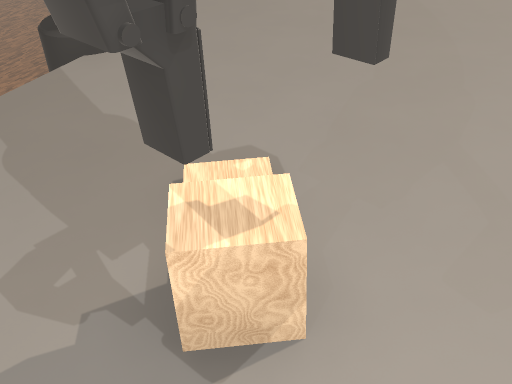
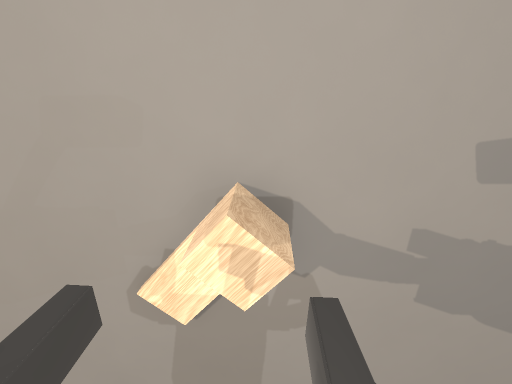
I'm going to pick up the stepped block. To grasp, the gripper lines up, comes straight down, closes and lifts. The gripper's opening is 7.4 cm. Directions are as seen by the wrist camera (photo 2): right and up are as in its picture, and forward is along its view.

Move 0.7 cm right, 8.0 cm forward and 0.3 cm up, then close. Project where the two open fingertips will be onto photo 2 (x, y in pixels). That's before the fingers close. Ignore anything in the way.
(182, 247) and (294, 252)

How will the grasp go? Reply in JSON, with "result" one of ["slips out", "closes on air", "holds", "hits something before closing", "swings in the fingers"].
{"result": "holds"}
